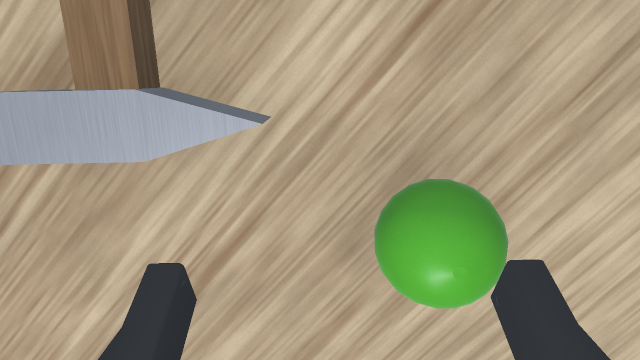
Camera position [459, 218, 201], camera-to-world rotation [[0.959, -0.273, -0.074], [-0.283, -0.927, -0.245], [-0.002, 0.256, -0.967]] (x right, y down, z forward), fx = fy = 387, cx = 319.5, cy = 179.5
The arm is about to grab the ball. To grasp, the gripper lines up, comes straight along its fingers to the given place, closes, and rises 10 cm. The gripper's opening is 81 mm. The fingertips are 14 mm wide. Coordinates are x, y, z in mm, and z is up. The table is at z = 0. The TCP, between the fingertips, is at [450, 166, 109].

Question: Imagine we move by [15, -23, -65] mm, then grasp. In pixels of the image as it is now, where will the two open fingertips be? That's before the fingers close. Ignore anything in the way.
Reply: [290, 242] and [474, 241]

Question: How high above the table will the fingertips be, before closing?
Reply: 44 mm

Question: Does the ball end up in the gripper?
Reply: No.
